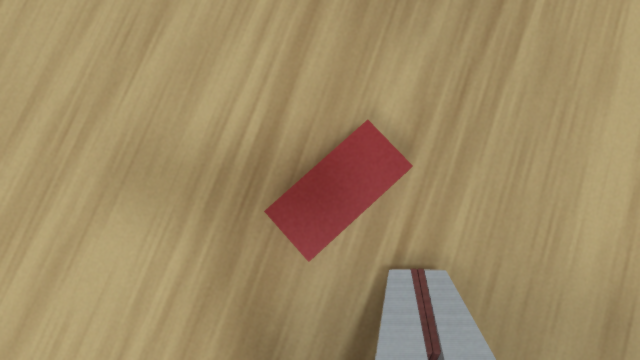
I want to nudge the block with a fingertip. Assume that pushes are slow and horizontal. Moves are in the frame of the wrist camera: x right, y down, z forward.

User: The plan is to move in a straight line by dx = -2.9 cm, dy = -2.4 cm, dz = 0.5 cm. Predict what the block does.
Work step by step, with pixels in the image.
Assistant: The push goes from [415, 274] to [329, 205].
In the image, it goes mostly left.
The center of mass is at [338, 191].
The push's line passes below the center of mass.
Pushing left, below the center of mass, turns it clockwise.
Answer: It slides, and turns clockwise by about 35° (seen from above).

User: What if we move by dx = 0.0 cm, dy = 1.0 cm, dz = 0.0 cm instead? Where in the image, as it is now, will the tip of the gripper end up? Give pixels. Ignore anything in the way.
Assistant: [415, 302]

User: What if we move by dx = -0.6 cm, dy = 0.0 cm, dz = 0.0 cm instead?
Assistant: [398, 274]
